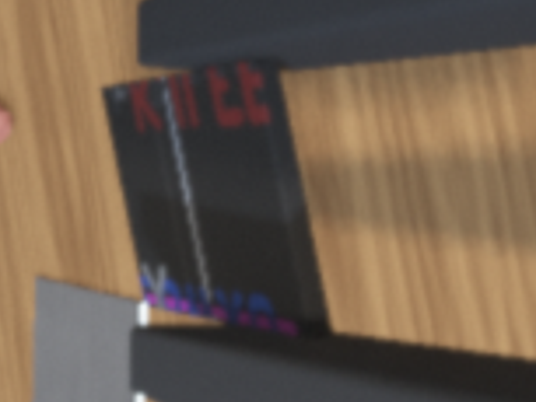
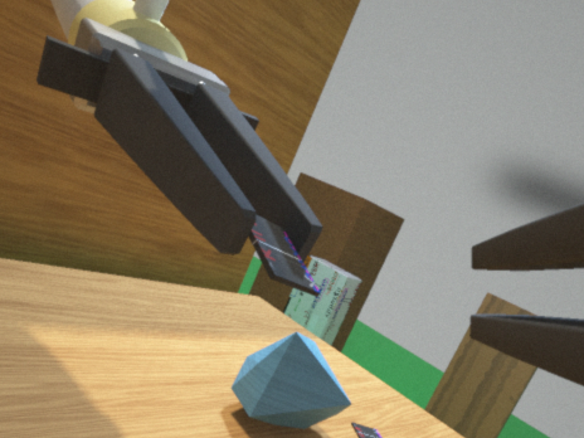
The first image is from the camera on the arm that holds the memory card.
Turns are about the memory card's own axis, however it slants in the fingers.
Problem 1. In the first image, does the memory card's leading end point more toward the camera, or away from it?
away
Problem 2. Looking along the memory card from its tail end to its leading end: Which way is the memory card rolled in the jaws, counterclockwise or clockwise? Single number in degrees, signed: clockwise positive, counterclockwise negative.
-13
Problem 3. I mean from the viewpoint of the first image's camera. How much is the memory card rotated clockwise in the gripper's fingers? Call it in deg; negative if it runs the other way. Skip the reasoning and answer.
-13
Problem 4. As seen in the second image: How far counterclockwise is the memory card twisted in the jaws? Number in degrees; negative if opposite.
-13
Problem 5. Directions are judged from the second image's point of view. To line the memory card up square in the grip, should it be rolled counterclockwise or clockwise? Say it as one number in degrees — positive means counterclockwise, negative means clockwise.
+13
